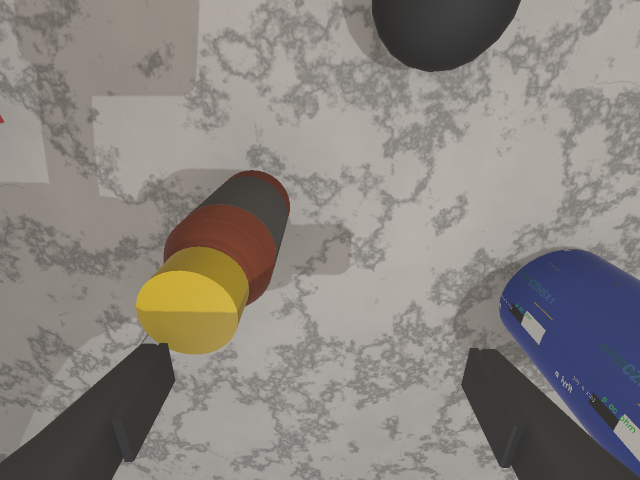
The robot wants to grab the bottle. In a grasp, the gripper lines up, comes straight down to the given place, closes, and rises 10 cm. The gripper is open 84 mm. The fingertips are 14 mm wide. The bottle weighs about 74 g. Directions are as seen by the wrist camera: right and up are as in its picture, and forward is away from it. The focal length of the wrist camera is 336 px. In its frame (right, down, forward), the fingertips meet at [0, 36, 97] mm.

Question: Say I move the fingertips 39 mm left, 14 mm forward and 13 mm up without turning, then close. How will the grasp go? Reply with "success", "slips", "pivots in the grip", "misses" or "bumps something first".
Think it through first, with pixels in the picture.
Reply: Open fingertips: [74, 305] and [328, 309]
Their height above the table: 85 mm
Way in: clear.
The fingers overlap it by 16 mm from their tips.
Width at the pads: 27 mm
Once gripped, the pads press on it about 5° from head-on.
Weight: about 74 g
Center of mass: [235, 237], 8 mm horizontally from the middle of where it's gripped
The pads can hold that.
Answer: success
